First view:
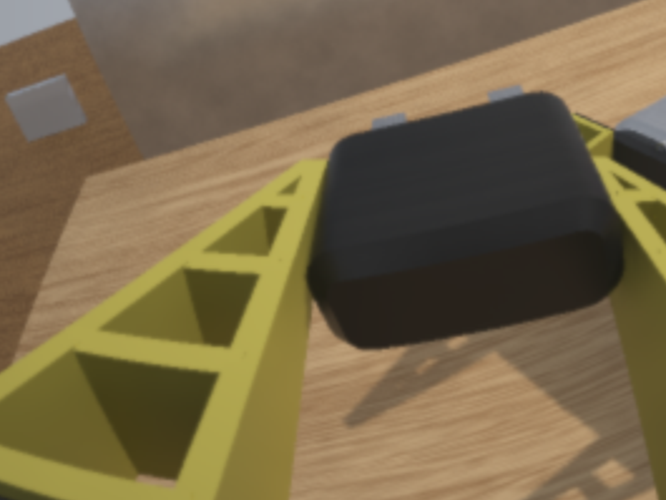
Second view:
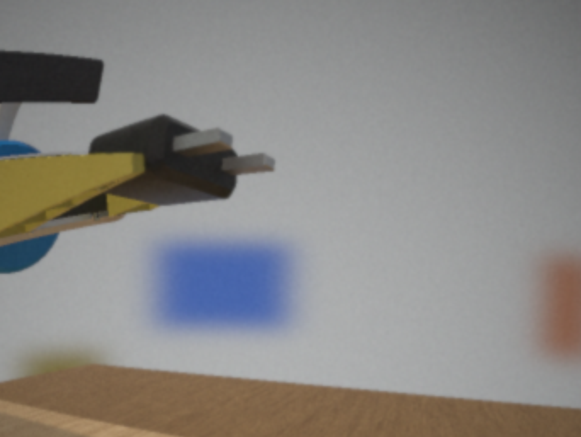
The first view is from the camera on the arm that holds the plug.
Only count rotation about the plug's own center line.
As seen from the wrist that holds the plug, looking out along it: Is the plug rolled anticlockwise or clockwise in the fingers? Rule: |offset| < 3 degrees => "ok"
Anticlockwise
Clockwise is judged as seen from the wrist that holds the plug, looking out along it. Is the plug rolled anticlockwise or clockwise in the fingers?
Anticlockwise
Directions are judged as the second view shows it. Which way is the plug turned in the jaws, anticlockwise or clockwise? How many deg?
14.6 degrees clockwise
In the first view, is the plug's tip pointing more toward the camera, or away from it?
Away
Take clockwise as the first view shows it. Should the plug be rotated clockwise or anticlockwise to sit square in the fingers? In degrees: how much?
14.6 degrees clockwise
